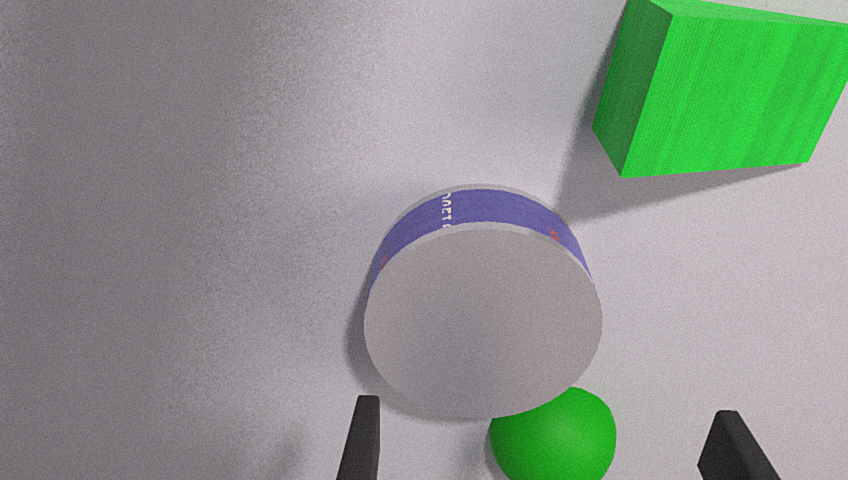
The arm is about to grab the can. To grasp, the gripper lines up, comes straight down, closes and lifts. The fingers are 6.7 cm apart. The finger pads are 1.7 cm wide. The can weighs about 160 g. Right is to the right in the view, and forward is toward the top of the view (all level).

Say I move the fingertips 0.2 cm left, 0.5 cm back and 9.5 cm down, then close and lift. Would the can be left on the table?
Yes.
